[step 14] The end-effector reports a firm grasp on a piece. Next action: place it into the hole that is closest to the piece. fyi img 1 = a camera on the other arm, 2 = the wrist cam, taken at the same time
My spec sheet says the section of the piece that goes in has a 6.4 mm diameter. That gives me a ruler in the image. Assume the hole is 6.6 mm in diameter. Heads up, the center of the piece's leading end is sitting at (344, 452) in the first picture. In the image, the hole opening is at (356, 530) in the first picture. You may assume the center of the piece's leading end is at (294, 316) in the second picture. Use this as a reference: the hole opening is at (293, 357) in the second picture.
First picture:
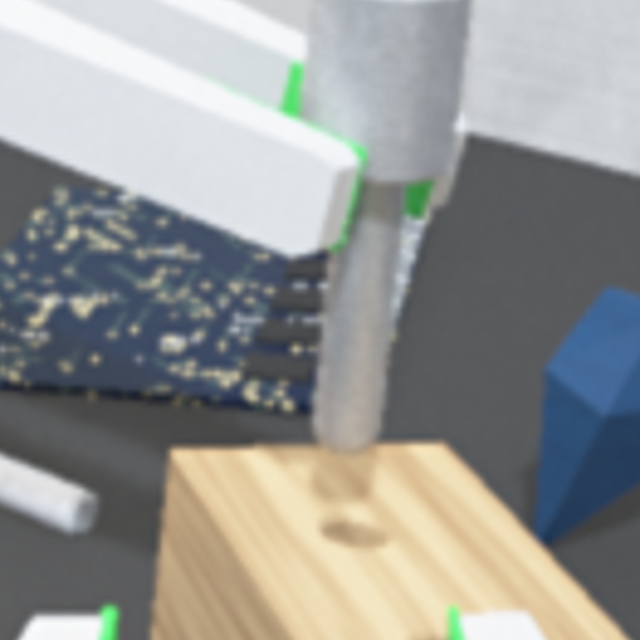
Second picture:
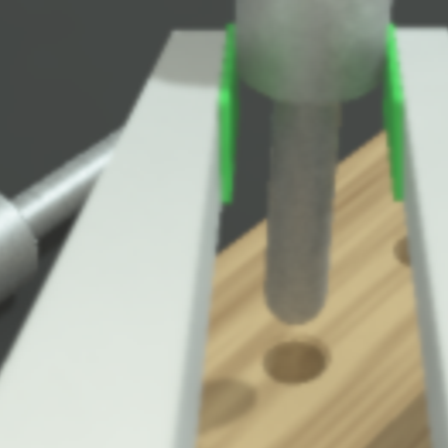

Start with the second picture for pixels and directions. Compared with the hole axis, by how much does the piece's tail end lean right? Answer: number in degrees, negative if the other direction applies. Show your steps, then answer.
Tip at (294, 316)
30 mm back along its center line: (309, 60)
If it were straight, that would be at (291, 59)
The difference has a component of 18.2 px right
At about 10.76 px/mm, that's 18.2 / 10.76 = 1.7 mm
Its tail end leans asin(1.7 / 30) = 3° that way, so its tip points left
=> 3

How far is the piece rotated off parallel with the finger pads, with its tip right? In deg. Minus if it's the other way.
-3

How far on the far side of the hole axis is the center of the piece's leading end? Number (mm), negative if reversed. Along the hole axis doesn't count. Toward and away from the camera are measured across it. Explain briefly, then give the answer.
The second picture: tip at (294, 316), hole at (293, 357)
The first picture: tip at (344, 452), hole at (356, 530)
Let g be the gap along the axis, d the offset away from the second picture's camera, and s the offset to the right in the second picture
s ≈ 0.1 mm
In the second picture it looks 4.0 mm out along the axis: 0.75 g + 0.66 d = 4.0
In the first picture it looks 7.2 mm out along the axis: 0.9 g - 0.19 d - 0.38 s = 7.2
Solving: g = 7.5 mm, d = -2.5 mm
=> -2.5

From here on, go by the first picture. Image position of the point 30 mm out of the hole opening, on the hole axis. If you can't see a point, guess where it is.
(399, 235)

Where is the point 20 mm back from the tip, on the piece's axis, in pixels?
(364, 257)

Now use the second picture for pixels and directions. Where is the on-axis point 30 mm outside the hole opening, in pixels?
(291, 112)

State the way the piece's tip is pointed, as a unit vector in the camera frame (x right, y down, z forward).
[-0.05, 0.91, 0.41]

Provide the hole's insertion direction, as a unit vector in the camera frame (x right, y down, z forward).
[0.00, 0.91, 0.41]

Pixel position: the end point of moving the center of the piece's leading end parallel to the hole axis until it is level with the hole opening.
(294, 374)

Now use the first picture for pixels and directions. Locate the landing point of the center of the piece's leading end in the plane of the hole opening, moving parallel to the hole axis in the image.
(334, 522)

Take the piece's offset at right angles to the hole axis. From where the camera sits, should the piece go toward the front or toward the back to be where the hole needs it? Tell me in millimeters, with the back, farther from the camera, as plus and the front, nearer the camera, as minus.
-1.1 mm

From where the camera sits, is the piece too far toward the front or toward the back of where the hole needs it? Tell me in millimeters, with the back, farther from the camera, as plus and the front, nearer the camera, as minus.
+1.1 mm
